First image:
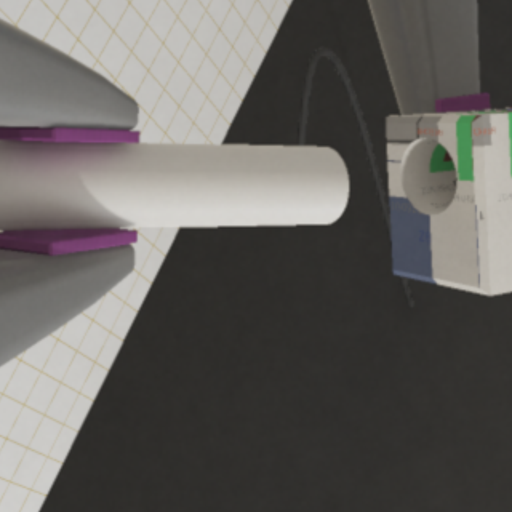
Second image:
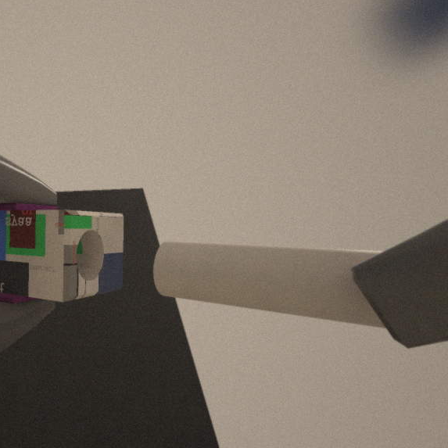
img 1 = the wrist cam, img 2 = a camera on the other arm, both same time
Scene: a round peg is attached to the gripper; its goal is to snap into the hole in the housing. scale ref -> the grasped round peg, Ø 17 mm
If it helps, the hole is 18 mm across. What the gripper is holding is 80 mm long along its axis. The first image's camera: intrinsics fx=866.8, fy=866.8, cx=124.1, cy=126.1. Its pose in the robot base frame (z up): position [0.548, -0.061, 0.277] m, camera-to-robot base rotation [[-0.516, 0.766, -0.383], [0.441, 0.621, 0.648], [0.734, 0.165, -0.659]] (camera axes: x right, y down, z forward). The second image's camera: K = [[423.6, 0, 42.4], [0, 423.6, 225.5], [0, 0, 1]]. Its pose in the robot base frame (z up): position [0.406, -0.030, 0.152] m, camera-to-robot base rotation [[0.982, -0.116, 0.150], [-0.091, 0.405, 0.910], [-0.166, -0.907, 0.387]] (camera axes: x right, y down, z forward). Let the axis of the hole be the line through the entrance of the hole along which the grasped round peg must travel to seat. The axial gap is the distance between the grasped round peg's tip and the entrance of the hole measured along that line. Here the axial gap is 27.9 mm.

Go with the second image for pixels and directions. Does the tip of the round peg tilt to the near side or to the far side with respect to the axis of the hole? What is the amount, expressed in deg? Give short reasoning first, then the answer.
If it were straight, the round peg would be seen about 68° from end-on
It's seen about 63° from end-on
Its rear end leans 68 - 63 = 5° to the near side, so its tip points to the far side
=> Far side, 5°
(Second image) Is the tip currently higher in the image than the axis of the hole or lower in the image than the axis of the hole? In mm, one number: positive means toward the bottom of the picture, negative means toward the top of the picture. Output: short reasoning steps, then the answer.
Tip at x=167, y=268, hole at x=90, y=255
Gap along the axis ≈ 27.9 mm
Pushed straight in, it lands at x=90, y=262
Its miss has a component of 7.0 px toward the bottom of the picture
Scale that way ≈ 2.86 px/mm
Offset = 7.0 / 2.86 = 2.4 mm
=> 2.4
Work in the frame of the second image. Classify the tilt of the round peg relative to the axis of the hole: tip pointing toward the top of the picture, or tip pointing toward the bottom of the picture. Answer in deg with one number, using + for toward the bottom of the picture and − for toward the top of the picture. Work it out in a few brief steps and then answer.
Tip at x=167, y=268
30 mm back along its center line: x=274, y=278
If it were straight, that would be at x=276, y=276
The difference has a component of 2.1 px toward the bottom of the picture
At about 3.83 px/mm, that's 2.1 / 3.83 = 0.5 mm
Its rear end leans asin(0.5 / 30) = 1° that way, so its tip points toward the top of the picture
=> -1
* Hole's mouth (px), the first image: x=427, y=176
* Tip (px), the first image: x=324, y=185
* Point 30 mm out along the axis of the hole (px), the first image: x=323, y=187
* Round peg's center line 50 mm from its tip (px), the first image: x=118, y=184
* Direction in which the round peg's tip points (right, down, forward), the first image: [0.91, 0.03, 0.41]
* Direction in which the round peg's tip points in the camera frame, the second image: [-0.72, -0.02, 0.69]
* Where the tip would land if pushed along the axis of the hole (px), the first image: x=419, y=175
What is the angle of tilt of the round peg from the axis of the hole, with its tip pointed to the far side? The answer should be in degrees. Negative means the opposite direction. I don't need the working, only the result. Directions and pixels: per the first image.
0
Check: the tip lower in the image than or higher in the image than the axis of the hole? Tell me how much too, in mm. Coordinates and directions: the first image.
Higher, 0.5 mm
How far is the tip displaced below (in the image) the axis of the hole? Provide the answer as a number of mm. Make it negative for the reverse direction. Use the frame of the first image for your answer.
-0.5
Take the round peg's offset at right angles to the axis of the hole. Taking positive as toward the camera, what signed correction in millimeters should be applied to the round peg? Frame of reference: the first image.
+2.4 mm
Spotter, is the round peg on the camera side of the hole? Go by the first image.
No
